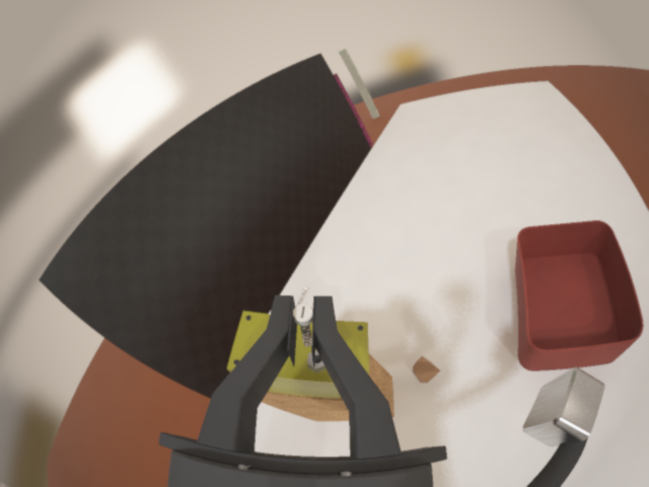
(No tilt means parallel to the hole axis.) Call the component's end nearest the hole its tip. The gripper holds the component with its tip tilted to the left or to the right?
The tip is tilted to the right.
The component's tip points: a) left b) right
b
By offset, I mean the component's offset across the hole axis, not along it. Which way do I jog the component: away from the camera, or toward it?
toward
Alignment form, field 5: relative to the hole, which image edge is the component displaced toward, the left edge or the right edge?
Left edge
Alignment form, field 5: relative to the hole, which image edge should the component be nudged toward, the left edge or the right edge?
Right edge
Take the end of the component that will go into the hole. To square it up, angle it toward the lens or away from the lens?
Toward the lens
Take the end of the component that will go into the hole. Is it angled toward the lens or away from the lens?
Away from the lens
